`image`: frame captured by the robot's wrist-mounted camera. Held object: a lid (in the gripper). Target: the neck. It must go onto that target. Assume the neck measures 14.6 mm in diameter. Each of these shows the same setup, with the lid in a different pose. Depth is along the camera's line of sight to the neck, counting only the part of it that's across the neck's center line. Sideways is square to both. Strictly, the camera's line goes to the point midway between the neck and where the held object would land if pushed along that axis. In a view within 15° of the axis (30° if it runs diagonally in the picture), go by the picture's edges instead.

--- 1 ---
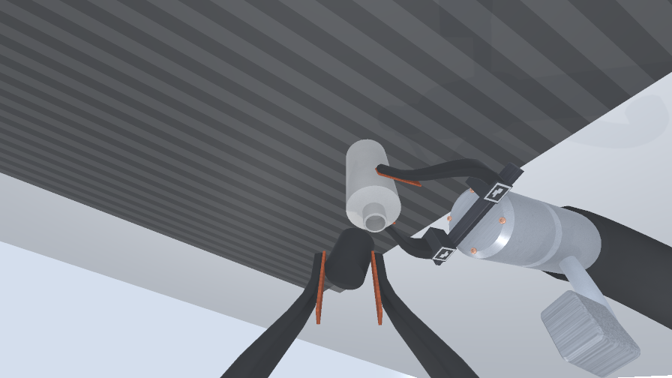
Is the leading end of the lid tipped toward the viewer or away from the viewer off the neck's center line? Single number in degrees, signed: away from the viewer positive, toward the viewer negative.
+6.1
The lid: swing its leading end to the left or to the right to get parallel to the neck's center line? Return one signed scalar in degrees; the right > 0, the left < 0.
-16.1
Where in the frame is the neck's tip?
[375, 223]

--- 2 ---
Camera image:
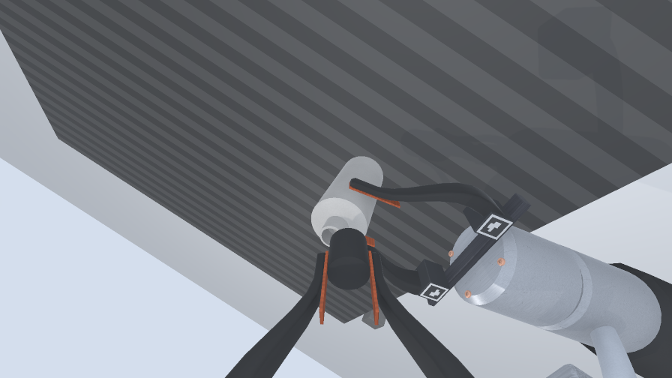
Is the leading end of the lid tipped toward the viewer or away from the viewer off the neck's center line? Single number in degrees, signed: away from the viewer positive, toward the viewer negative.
+5.0
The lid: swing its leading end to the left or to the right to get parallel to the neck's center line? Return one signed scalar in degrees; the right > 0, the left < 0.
+12.9
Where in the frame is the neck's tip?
[331, 237]

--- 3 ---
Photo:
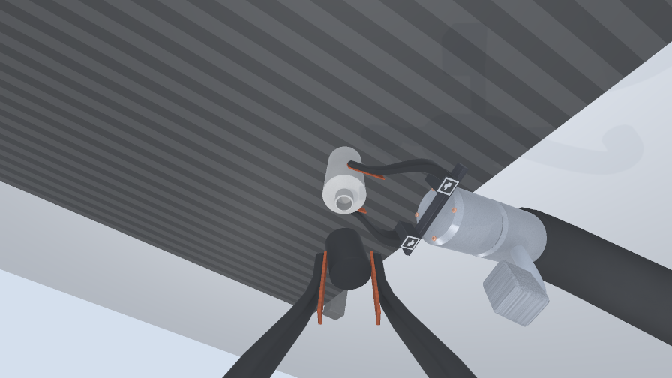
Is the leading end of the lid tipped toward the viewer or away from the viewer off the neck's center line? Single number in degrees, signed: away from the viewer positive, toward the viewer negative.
-0.4
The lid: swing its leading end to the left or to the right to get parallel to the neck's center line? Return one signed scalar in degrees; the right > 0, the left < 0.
+9.6
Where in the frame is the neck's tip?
[344, 203]

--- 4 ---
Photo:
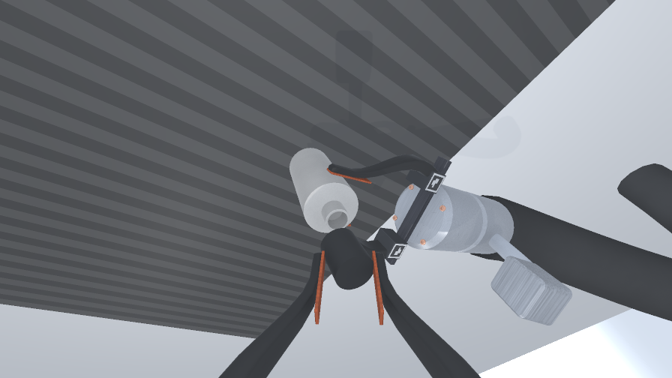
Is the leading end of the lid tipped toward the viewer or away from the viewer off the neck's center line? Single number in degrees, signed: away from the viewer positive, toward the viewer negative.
-3.4
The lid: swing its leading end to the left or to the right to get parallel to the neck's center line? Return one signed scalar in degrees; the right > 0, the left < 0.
+3.7
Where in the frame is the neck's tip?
[337, 220]

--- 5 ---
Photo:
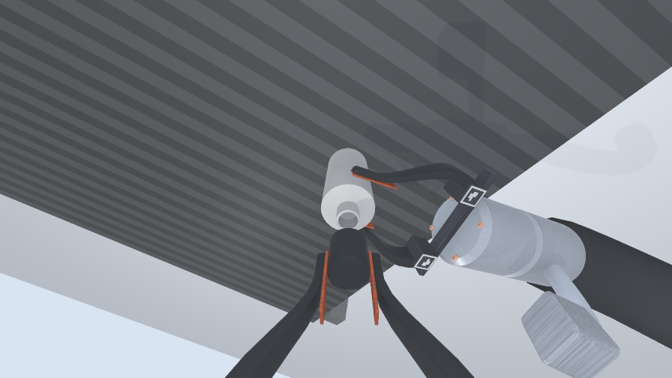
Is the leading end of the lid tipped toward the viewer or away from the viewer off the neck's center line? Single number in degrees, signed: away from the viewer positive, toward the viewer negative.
0.0
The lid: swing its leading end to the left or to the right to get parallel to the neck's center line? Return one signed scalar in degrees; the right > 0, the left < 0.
0.0
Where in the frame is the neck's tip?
[348, 220]

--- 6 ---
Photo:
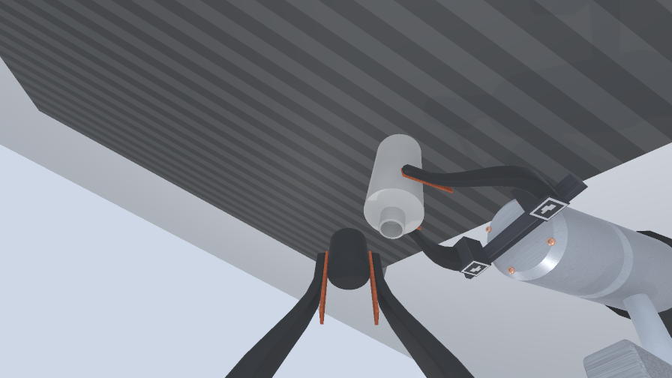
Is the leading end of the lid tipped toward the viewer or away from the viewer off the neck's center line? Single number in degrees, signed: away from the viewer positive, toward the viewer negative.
+10.3
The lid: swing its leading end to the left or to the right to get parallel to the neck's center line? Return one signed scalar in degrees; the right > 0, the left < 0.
+10.4
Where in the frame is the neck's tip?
[391, 229]

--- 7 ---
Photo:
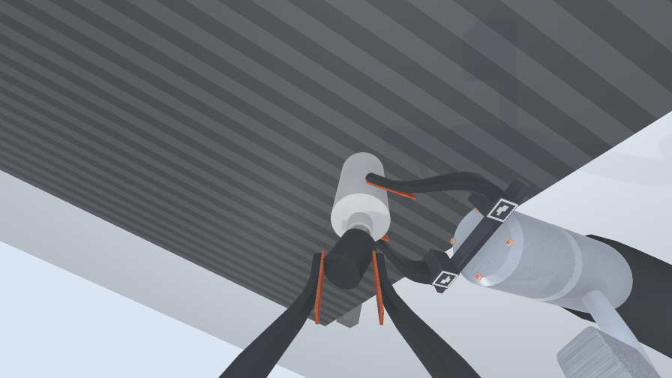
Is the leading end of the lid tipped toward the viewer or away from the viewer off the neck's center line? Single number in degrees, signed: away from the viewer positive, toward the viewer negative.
+0.2
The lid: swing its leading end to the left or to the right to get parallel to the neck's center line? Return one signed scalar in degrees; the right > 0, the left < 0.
-19.9
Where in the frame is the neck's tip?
[359, 234]

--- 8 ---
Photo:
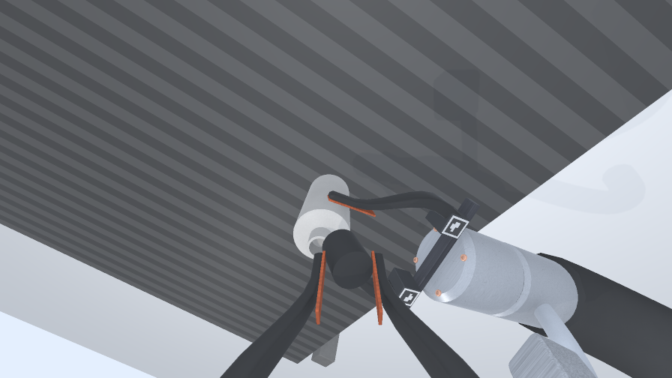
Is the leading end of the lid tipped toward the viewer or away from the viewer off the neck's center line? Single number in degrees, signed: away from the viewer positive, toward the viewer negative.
+2.2
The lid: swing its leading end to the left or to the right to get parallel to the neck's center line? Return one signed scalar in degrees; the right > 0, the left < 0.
+16.8
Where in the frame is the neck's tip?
[319, 247]
